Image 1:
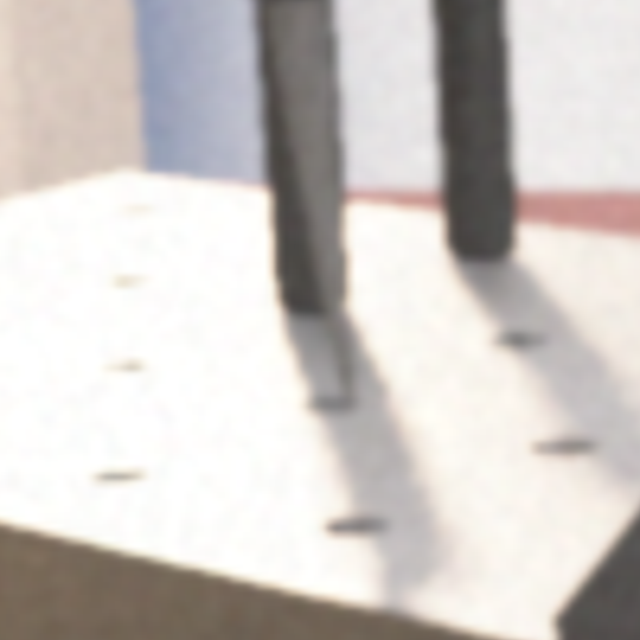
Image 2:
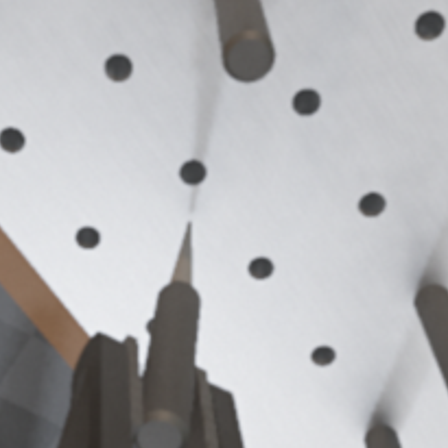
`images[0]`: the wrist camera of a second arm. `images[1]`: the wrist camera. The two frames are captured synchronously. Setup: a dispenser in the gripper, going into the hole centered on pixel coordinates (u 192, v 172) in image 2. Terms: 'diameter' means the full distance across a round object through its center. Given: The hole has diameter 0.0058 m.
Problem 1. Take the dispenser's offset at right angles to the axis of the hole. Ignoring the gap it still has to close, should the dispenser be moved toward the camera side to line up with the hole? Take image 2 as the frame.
Yes

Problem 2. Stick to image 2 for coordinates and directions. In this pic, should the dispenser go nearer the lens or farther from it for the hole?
Nearer

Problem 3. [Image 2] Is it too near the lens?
No

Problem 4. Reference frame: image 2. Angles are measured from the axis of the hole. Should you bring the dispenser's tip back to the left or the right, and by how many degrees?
The left, 4°

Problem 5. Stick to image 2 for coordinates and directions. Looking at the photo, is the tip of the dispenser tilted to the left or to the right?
To the right.

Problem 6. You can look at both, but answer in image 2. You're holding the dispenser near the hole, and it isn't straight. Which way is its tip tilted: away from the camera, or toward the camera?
away

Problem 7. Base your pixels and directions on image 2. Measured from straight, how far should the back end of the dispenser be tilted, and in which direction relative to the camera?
3°, away from the camera

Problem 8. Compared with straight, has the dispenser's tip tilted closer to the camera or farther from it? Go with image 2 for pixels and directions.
Farther from the camera.

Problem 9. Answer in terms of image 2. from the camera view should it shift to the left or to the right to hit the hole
to the right

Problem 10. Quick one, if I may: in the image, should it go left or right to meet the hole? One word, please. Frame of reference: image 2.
right

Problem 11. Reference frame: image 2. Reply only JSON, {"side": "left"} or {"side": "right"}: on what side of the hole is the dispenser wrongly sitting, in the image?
{"side": "left"}
